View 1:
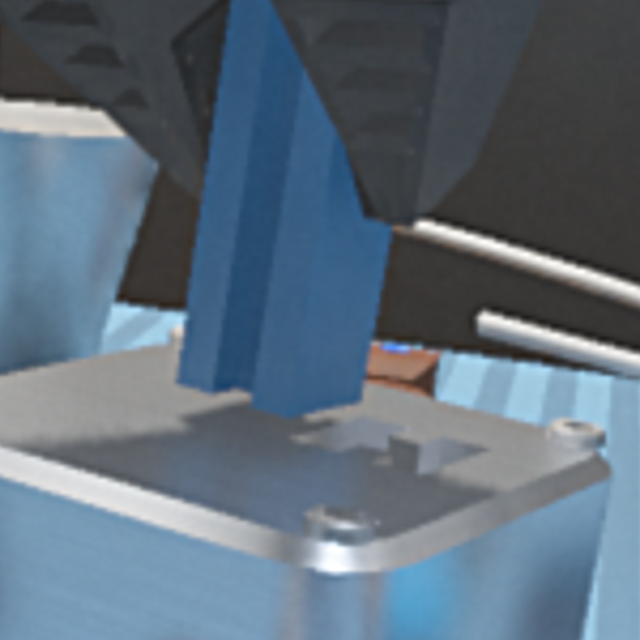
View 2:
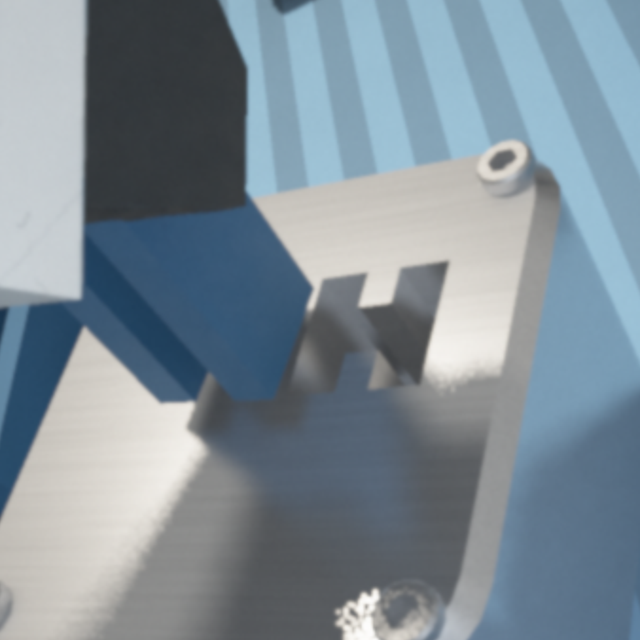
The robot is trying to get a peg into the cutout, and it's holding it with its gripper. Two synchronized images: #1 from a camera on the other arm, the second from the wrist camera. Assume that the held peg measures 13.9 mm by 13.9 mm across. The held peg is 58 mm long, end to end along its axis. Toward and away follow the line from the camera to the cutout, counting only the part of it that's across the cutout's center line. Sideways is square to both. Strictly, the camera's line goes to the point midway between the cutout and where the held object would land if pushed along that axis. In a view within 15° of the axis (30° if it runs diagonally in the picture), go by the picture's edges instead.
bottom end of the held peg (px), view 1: (268,393)
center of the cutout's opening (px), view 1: (391,444)
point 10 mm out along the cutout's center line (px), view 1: (405,347)
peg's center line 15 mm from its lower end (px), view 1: (292,249)
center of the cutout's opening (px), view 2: (368,328)
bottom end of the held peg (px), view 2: (237,345)
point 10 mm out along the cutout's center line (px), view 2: (319,263)
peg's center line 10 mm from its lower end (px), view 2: (183,281)
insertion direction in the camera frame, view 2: [0.42, 0.52, 0.74]
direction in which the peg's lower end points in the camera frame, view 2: [0.39, 0.55, 0.74]
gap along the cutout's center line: 2.6 mm
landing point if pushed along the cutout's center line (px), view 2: (251,360)
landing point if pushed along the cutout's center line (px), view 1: (265,417)

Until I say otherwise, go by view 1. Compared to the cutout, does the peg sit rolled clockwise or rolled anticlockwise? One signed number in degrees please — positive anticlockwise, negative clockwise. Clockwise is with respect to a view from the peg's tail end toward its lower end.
-2

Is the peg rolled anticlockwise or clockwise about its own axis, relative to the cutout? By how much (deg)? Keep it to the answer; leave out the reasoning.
clockwise, 2 degrees

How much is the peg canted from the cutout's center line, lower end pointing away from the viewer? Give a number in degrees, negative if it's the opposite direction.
-1

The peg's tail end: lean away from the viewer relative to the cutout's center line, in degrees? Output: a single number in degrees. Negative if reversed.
1

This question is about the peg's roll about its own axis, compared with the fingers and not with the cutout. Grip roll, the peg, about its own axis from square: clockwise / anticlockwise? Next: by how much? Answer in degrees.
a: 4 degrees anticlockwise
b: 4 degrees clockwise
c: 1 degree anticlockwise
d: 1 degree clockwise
a

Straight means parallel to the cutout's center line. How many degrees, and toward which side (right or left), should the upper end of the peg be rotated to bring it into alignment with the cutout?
2° to the left

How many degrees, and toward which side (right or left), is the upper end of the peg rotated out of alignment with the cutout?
2° to the right

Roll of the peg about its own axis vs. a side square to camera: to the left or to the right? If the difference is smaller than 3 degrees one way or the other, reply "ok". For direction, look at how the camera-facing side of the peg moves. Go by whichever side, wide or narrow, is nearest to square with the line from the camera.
left

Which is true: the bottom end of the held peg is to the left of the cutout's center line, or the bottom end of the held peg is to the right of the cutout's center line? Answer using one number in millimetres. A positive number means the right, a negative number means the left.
-12.9

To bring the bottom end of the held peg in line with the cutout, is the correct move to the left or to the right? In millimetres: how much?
right, 12.9 mm

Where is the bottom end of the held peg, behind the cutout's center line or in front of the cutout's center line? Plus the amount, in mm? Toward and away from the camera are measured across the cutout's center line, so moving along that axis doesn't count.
behind, 4.3 mm

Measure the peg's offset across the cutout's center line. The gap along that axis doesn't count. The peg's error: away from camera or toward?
Away from the camera.
